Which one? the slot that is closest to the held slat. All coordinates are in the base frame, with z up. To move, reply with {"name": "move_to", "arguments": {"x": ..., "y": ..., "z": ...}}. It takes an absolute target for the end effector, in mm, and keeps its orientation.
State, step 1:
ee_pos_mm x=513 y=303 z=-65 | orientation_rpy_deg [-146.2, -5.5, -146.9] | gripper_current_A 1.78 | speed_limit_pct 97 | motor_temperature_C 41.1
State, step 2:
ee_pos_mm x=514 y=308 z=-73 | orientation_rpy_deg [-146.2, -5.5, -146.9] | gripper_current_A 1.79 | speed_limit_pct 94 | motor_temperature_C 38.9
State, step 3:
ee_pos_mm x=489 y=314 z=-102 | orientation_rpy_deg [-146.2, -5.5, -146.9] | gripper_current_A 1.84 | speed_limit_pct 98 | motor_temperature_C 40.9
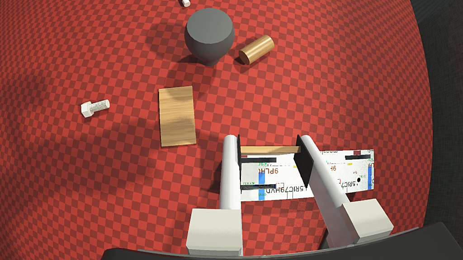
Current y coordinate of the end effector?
314

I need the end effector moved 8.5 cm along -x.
{"name": "move_to", "arguments": {"x": 404, "y": 314, "z": -102}}
